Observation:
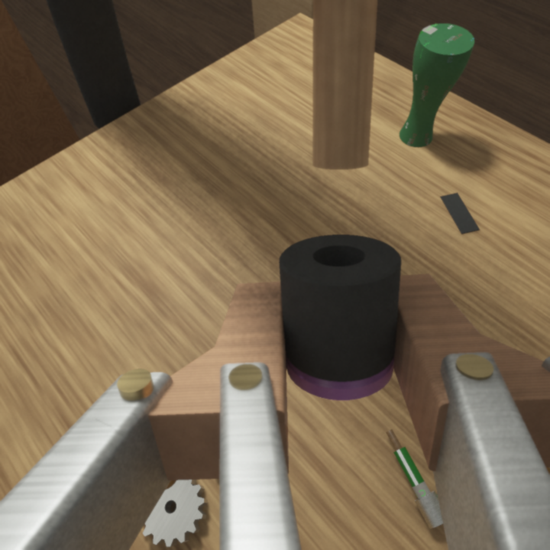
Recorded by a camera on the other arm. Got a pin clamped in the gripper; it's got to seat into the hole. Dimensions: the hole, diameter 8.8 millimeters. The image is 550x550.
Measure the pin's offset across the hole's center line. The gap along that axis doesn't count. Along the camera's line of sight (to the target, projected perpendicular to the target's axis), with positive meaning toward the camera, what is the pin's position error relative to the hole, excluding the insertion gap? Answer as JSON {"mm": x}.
{"mm": 6}
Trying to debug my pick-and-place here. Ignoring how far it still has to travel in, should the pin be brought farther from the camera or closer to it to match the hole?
Farther
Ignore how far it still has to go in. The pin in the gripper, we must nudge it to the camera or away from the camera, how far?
Away from the camera, 6 mm.
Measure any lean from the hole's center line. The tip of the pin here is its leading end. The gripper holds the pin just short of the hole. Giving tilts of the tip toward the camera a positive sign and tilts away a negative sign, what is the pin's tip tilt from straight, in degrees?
+2°
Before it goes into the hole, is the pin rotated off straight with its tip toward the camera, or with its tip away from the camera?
It's rotated with its tip toward the camera.
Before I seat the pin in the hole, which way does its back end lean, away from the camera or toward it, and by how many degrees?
Away from the camera, by 2 degrees.
